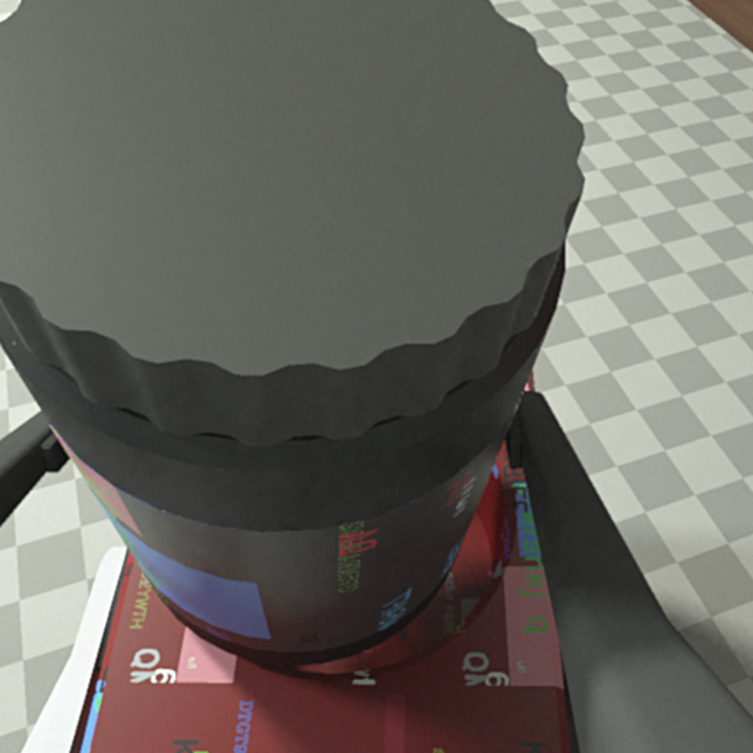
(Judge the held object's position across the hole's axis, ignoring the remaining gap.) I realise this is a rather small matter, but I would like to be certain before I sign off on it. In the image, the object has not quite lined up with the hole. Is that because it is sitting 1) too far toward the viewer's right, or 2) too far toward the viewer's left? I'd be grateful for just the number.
2
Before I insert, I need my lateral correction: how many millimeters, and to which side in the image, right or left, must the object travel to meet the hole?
7.5 mm, right
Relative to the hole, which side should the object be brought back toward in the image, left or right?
Right
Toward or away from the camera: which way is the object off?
Toward the camera
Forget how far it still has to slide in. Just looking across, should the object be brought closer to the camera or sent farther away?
farther away
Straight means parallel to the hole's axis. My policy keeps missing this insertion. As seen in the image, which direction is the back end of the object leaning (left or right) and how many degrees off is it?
Right, 3 degrees
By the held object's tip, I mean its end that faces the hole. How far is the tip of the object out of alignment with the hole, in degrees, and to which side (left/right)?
3 degrees, left
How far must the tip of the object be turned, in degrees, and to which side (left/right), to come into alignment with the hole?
3 degrees, right
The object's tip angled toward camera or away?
away
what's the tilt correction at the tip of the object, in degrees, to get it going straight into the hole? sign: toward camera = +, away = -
+5°
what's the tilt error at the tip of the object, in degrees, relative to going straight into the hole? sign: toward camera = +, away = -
-5°
